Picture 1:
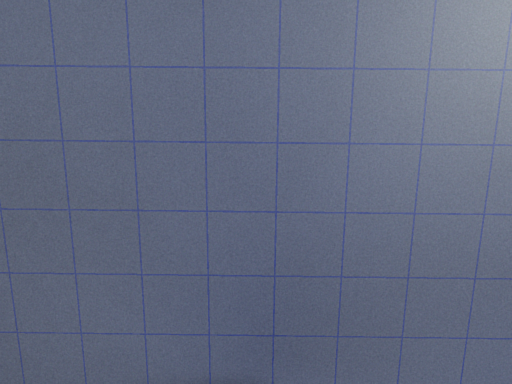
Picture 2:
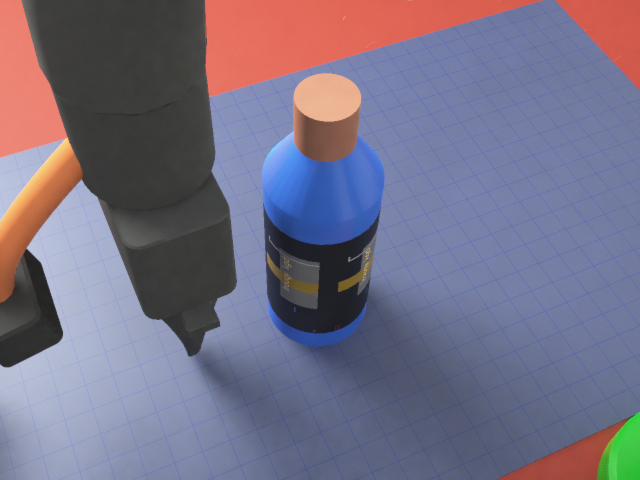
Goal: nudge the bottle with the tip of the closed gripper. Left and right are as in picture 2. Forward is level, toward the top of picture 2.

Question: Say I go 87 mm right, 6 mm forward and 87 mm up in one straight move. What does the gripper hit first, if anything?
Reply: The bottle
